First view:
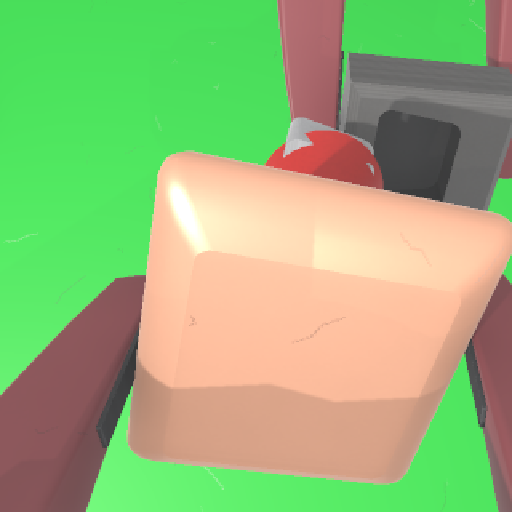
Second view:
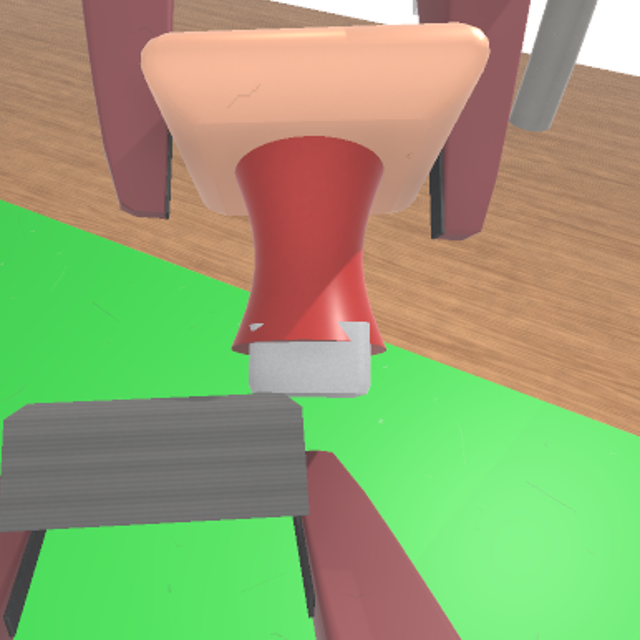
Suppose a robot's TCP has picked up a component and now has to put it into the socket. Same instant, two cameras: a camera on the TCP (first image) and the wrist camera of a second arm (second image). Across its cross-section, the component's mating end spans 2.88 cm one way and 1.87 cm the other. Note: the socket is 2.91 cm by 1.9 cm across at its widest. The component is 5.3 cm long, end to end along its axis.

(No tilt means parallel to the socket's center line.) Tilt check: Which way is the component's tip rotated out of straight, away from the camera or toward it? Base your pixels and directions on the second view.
The tip is rotated 5° away from the camera.

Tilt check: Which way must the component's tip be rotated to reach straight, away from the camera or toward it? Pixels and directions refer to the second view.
The tip must be rotated 5° toward the camera.

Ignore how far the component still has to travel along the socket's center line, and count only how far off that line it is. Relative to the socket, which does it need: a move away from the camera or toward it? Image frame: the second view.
toward

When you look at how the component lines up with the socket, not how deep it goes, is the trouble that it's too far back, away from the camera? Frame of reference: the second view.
Yes

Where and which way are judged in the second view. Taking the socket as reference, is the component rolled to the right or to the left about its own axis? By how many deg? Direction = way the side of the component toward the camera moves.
left, 7°

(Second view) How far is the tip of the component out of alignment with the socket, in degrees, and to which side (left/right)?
4 degrees, left

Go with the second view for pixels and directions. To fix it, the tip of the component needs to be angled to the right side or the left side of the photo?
It needs to be angled to the right side.

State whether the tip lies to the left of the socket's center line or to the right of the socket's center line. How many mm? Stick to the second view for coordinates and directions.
right, 20 mm

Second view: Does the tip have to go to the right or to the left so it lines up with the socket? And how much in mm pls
left, 20 mm
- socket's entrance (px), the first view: [411, 166]
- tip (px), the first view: [321, 177]
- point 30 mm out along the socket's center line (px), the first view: [432, 264]
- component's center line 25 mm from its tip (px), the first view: [314, 251]
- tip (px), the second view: [307, 395]
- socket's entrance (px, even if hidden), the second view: [187, 409]
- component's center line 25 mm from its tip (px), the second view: [308, 253]
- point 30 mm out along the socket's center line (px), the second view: [183, 237]
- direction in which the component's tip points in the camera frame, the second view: [-0.02, 0.99, -0.14]
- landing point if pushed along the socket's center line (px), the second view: [308, 406]
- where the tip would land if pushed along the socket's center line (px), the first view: [321, 172]
